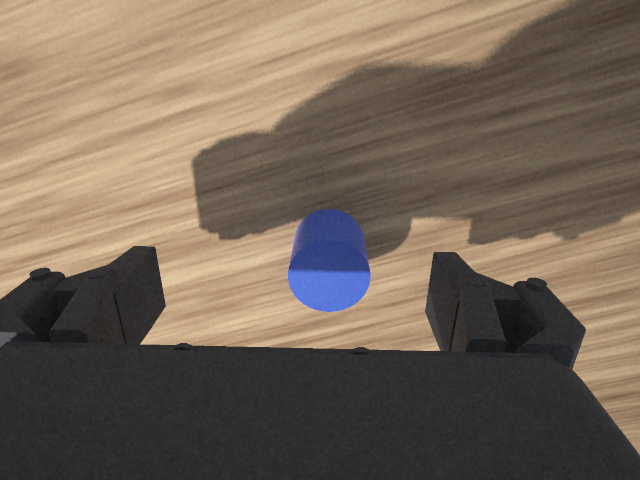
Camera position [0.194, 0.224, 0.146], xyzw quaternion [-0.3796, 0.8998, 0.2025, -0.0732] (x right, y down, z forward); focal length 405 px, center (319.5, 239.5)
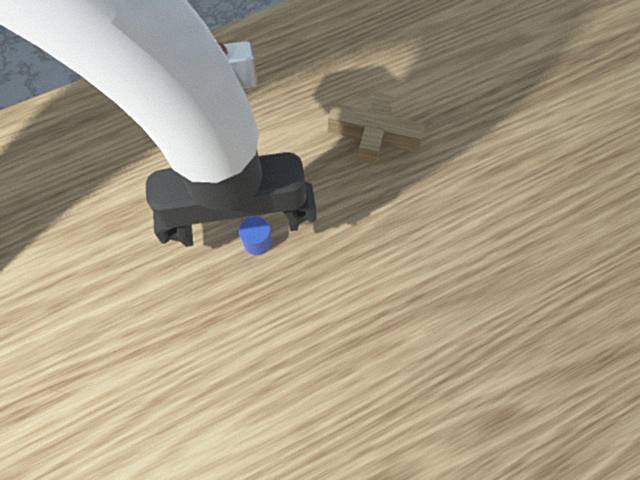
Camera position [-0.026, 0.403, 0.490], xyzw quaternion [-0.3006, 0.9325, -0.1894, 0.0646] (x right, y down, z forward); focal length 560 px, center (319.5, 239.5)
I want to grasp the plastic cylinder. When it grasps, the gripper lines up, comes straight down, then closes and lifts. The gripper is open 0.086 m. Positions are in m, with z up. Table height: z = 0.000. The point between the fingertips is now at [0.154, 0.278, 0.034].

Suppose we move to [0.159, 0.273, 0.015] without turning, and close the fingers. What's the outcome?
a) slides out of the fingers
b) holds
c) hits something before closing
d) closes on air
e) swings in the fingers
b

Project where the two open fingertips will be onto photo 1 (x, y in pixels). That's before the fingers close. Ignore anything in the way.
[177, 234] and [419, 239]

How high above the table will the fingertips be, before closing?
0.015 m

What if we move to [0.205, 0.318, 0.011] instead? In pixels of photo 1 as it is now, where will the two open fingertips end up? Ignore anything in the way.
[7, 225] and [240, 230]

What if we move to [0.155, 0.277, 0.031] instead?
[162, 270] and [426, 276]

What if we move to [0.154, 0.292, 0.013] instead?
[160, 271] and [387, 276]

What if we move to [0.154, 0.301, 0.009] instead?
[151, 280] and [369, 284]

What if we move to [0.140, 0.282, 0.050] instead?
[173, 343] and [461, 350]

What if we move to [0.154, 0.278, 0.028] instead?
[167, 269] and [425, 274]
